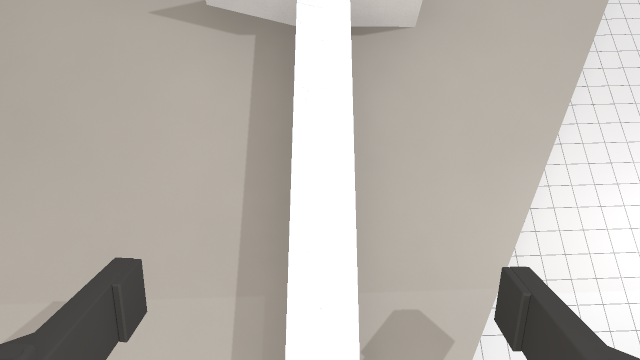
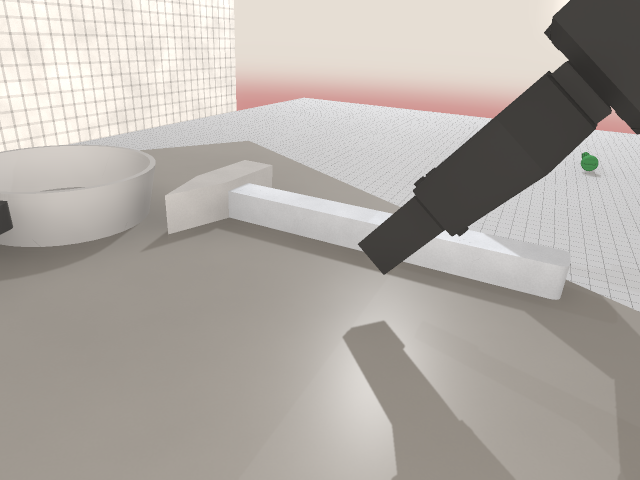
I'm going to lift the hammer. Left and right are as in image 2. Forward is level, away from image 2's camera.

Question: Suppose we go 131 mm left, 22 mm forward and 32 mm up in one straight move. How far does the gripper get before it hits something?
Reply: All the way
